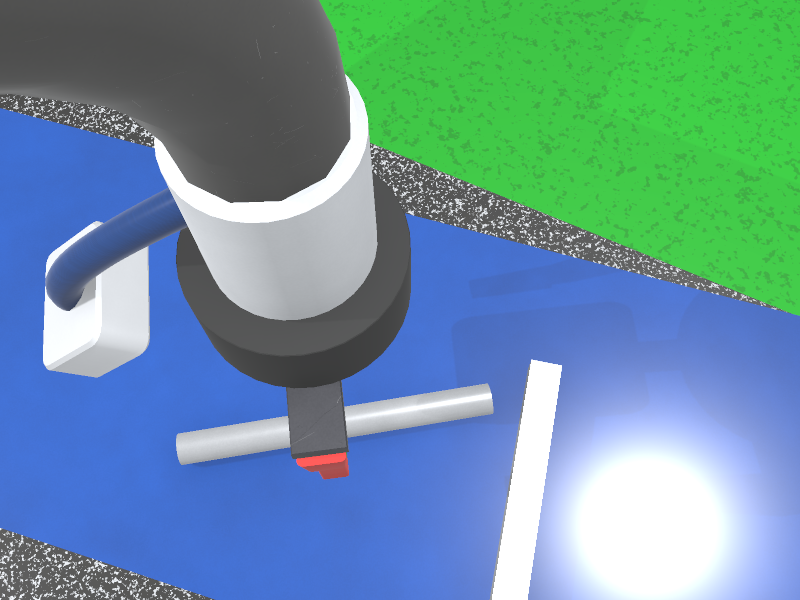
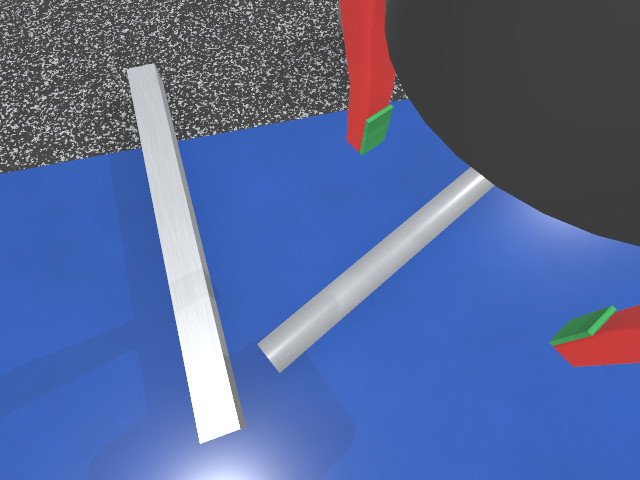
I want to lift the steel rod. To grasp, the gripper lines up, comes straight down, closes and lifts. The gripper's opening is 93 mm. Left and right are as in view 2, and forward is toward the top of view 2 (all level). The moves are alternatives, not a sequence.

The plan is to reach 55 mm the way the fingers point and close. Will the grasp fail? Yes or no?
No

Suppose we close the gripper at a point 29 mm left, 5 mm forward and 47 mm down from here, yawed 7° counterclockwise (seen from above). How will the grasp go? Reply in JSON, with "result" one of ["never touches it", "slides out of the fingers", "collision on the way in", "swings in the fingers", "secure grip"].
{"result": "slides out of the fingers"}

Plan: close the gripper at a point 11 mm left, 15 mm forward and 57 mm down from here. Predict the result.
It's held firmly, and lifts cleanly.

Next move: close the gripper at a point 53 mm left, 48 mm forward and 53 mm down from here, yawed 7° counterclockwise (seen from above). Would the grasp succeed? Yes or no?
No

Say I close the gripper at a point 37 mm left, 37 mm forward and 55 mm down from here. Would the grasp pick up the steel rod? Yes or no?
Yes

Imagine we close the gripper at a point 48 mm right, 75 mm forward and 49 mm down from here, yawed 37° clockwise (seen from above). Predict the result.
A finger catches its edge, and pushes it aside.

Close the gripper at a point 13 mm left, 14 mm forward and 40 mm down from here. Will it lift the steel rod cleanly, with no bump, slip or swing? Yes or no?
No

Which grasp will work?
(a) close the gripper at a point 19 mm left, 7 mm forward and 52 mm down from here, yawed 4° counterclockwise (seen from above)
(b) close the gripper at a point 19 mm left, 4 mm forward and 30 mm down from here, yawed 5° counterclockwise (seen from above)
(a)

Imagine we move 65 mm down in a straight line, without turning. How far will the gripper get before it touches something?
About 59 mm

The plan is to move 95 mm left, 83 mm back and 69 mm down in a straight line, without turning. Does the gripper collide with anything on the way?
Yes
